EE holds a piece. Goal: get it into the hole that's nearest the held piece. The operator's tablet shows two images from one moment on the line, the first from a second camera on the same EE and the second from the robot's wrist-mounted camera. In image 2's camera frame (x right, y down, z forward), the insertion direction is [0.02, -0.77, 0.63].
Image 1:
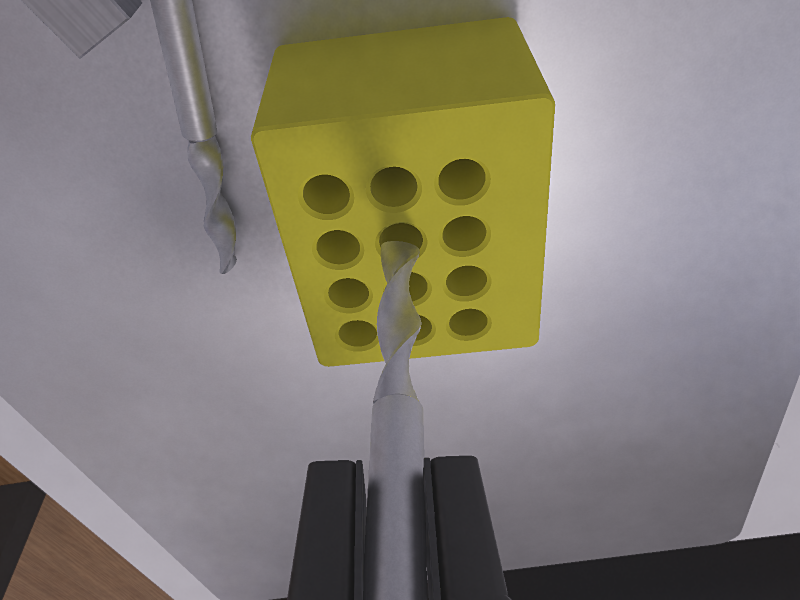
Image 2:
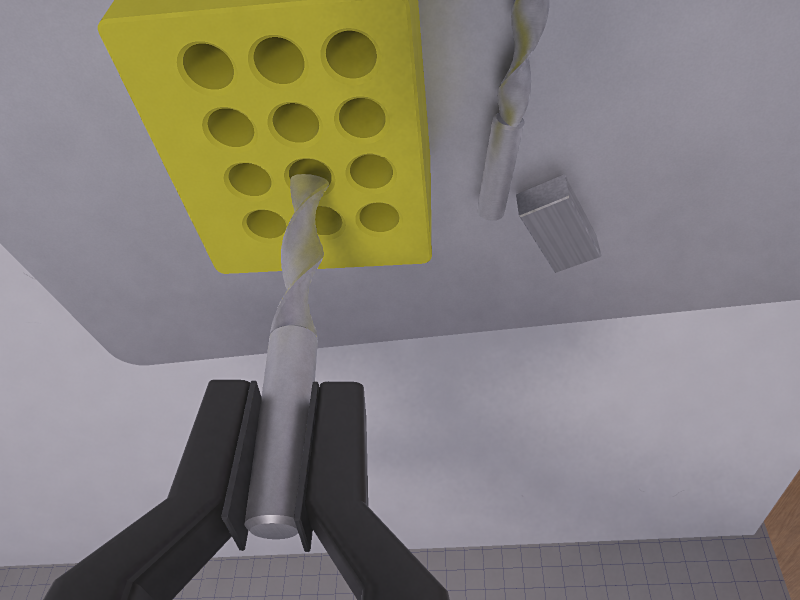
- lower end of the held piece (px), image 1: (400, 248)
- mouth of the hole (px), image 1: (401, 243)
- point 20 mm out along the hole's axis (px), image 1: (404, 290)
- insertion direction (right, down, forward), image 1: [-0.04, -0.69, 0.73]
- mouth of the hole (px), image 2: (309, 178)
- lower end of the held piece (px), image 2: (309, 181)
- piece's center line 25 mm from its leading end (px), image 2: (303, 242)
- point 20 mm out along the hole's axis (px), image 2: (301, 226)
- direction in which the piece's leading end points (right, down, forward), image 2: [-0.02, -0.78, 0.63]
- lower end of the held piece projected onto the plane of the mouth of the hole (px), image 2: (310, 177)
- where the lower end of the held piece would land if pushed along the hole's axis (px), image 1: (400, 244)
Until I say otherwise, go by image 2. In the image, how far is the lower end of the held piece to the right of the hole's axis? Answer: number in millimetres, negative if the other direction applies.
0.2
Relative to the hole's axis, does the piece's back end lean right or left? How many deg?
3° right
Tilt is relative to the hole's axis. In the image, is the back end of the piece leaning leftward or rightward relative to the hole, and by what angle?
Rightward, 3°
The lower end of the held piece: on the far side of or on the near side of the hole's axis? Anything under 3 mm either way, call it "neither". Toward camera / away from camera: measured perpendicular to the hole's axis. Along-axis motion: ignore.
neither
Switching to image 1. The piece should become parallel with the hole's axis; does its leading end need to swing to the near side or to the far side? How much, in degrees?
0°
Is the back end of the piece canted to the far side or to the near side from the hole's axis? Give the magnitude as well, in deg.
0°
